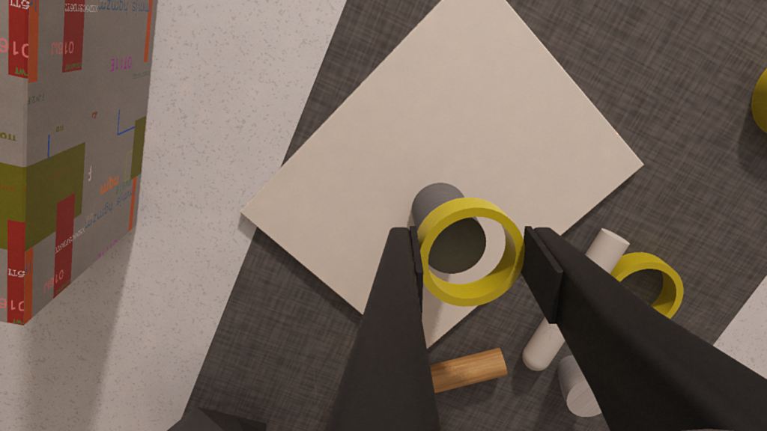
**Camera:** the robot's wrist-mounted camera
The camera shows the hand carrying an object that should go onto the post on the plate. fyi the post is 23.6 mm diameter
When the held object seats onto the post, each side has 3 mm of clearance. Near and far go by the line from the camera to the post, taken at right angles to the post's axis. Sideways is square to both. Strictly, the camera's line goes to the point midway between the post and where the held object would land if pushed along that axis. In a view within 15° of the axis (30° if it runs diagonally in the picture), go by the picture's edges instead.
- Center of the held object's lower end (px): (464, 245)
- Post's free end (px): (453, 244)
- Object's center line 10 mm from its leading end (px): (471, 257)
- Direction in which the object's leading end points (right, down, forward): [-0.11, -0.34, 0.93]
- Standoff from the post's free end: 4.4 mm
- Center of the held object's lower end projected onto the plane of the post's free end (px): (461, 241)
